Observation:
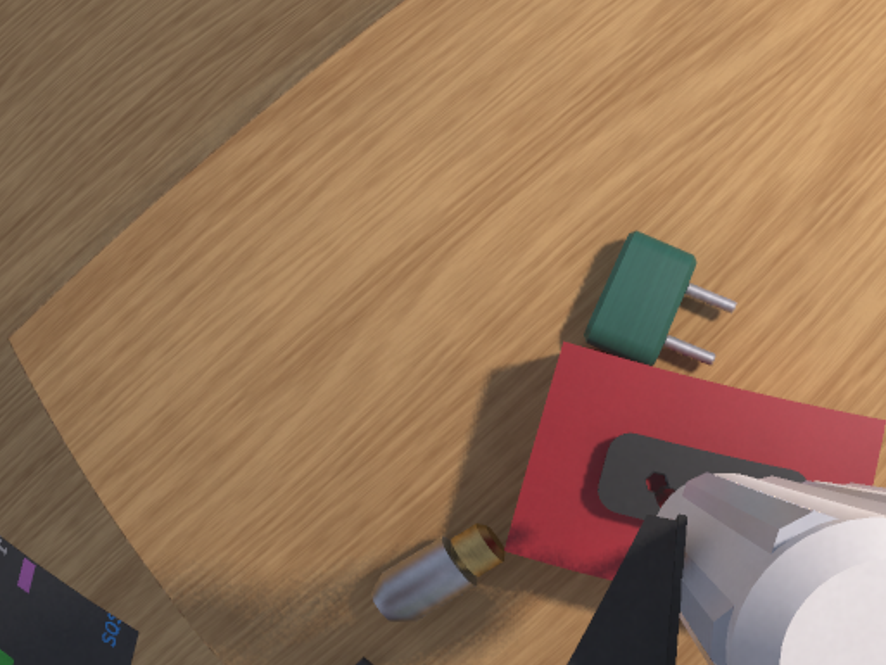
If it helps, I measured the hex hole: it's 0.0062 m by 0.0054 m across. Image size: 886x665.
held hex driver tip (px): [665, 496]
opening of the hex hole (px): [656, 483]
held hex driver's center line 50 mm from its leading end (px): [698, 522]
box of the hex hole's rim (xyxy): [646, 473, 667, 493]

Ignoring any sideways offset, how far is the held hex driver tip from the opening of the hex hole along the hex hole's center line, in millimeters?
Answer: Unclear when looking along the axis: roughly 24 to 49 mm. A look from the side would help.
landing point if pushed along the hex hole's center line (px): [652, 484]
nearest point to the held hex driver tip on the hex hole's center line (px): [670, 494]

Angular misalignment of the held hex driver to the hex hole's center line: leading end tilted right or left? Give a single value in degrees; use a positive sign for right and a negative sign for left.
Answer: -1

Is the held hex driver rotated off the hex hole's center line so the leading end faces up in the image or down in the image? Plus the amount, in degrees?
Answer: up, 1 deg
